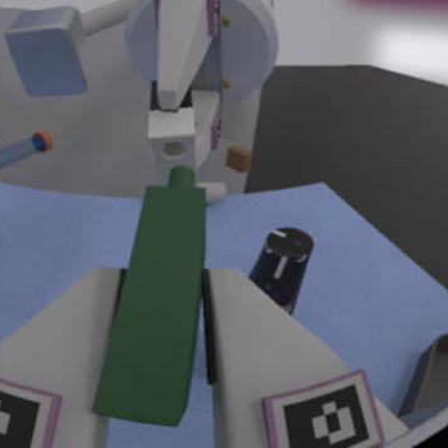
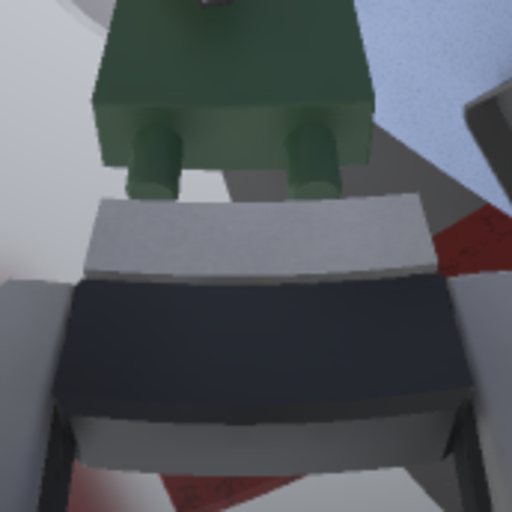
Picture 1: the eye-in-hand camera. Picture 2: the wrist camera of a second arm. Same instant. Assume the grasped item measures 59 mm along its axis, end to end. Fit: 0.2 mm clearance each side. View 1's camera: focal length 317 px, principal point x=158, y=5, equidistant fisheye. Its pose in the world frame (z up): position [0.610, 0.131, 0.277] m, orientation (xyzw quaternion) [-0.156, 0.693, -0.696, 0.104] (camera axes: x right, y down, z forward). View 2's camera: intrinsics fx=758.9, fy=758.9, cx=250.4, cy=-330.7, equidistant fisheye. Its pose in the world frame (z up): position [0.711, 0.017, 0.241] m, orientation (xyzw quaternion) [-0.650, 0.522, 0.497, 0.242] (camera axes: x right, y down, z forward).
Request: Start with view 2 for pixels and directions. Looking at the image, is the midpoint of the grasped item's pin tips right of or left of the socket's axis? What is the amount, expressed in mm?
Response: 2.9 mm left
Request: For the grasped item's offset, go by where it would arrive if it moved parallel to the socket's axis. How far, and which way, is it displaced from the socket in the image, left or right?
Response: 2.9 mm left
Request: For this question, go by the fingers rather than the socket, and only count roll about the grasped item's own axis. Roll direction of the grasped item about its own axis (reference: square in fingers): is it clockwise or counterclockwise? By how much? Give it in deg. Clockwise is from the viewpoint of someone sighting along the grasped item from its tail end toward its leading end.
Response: 6° counterclockwise
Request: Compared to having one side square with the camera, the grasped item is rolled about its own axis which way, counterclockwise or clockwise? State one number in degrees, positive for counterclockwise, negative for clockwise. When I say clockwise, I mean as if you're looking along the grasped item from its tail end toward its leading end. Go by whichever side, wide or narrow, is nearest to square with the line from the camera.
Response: -2
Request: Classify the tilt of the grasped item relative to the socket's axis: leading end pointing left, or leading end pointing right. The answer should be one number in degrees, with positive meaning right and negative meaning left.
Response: 1
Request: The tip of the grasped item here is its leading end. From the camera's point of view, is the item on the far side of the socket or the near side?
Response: The far side
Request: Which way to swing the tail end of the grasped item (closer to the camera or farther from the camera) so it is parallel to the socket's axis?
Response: farther
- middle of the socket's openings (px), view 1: x=176, y=170
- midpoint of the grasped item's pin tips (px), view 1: x=184, y=191
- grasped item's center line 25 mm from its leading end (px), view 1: x=173, y=275
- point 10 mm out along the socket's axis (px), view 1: x=176, y=197
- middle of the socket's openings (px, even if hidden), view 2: x=260, y=240
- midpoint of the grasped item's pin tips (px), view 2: x=233, y=197
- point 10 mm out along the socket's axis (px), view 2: x=259, y=181
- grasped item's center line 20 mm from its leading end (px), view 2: x=234, y=88
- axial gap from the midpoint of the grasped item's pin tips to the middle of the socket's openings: 9.7 mm
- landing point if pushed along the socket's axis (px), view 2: x=232, y=254
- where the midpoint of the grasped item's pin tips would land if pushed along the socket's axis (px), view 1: x=183, y=164
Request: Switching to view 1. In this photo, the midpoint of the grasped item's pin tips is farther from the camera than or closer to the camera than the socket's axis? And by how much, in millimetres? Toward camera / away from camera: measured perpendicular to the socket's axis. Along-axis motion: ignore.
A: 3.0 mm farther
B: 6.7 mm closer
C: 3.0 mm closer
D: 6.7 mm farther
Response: C
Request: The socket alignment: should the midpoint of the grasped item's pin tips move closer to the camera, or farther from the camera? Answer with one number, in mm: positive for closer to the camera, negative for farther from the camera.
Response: -3.0
